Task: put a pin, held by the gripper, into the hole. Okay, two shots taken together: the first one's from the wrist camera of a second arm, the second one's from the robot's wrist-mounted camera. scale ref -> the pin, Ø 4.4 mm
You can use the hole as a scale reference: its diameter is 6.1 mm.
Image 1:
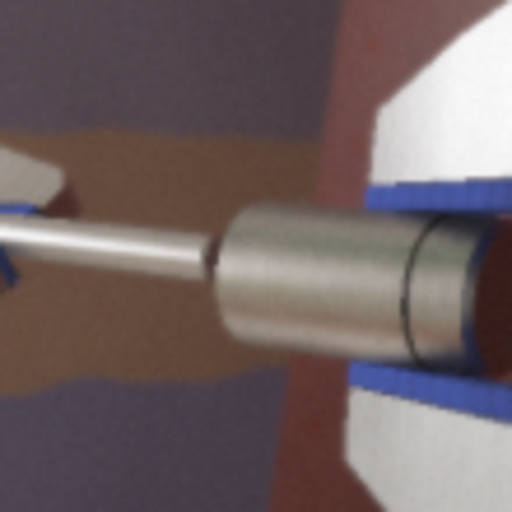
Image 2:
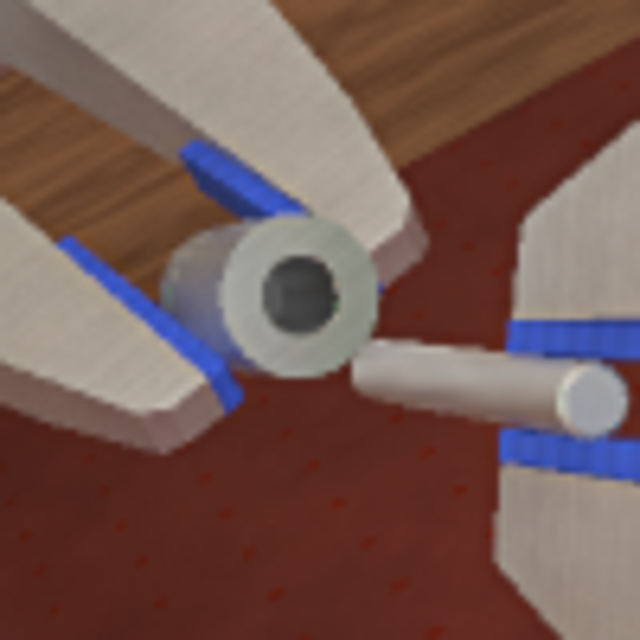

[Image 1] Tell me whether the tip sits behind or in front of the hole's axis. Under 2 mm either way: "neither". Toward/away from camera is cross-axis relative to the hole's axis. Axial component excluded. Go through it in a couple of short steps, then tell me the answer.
Image 1: tip at (217, 259), hole at (262, 273)
Image 2: tip at (377, 369), hole at (301, 295)
Let g be the gap along the axis, d the offset away from image 1's camera, and s the offset downward in image 1
s ≈ -0.9 mm
In image 1 it looks 4.3 mm out along the axis: 0.8 g - 0.6 d = 4.3
In image 2 it looks 5.6 mm across the axis (down is positive): 0.82 d - 0.57 s = 5.6
Solving: g = 10.0 mm, d = 6.2 mm
=> Behind
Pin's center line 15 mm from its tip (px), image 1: (103, 245)
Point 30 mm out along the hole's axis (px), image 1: (19, 247)
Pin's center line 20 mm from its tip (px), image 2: (471, 383)
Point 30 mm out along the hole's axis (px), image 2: (425, 290)
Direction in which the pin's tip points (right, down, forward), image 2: [-0.28, -0.11, 0.95]
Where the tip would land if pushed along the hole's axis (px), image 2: (339, 367)
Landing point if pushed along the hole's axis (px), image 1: (304, 268)
